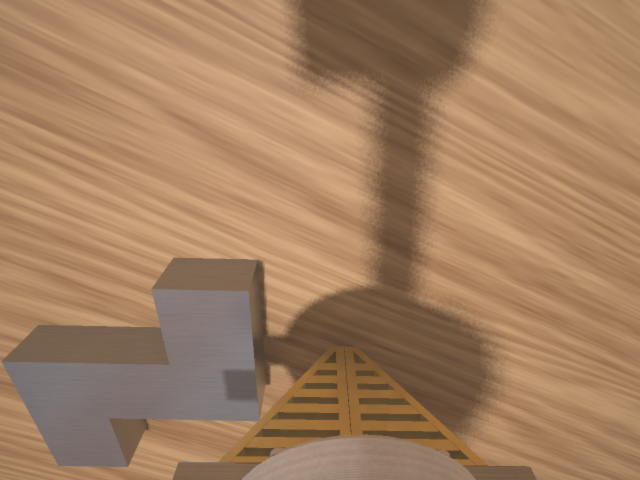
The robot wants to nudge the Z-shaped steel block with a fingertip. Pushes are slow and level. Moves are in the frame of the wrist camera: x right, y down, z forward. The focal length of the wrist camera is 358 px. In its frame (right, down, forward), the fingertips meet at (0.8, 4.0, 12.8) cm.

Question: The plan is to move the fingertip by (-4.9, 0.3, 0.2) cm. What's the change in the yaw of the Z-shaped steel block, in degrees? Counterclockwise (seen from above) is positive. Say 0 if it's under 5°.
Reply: 0
